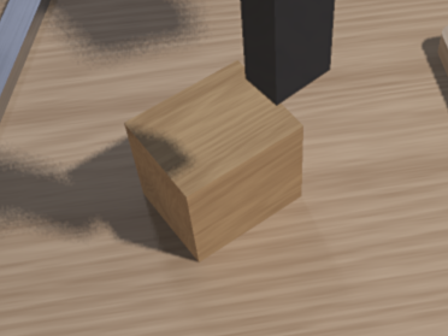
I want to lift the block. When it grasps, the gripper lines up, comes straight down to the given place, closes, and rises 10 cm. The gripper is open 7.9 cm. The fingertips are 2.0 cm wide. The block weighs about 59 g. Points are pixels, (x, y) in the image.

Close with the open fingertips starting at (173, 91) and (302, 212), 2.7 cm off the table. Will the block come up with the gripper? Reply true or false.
true
